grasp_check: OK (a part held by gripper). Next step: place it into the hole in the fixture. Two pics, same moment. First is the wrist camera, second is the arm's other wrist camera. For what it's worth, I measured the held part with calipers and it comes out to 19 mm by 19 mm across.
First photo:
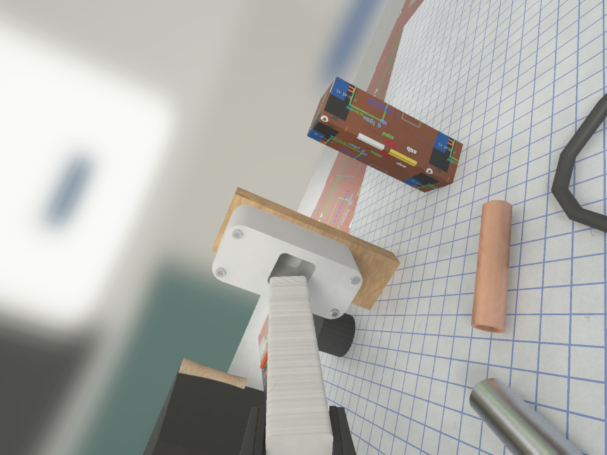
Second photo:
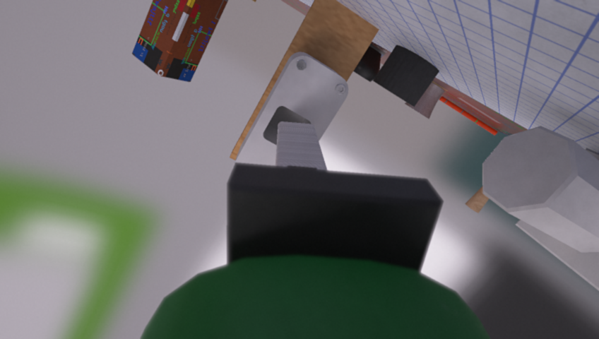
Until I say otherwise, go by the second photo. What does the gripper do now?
Roll the part 25 degrees clockwise, as seen from its tail end. Move the part 4.0 mm left and 2.8 mm toward the camera. Then push it straight in.
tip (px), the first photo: (288, 292)
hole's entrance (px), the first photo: (291, 274)
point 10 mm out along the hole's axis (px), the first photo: (292, 284)
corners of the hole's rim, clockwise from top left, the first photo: (281, 251), (317, 265), (300, 295), (265, 283)
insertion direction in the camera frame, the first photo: [-0.06, -0.39, 0.92]
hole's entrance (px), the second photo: (287, 130)
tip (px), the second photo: (295, 140)
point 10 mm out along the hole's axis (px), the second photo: (287, 135)
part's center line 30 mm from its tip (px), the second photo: (296, 160)
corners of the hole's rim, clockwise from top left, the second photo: (279, 103), (313, 123), (294, 154), (260, 136)
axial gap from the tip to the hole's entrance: 10.8 mm
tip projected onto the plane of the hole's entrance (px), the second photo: (294, 134)
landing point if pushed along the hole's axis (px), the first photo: (287, 281)
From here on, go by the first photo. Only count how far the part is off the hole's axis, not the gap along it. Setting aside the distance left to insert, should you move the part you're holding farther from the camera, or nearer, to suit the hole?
Nearer
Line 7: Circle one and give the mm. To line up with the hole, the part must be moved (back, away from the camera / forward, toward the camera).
Forward, toward the camera, 4.2 mm
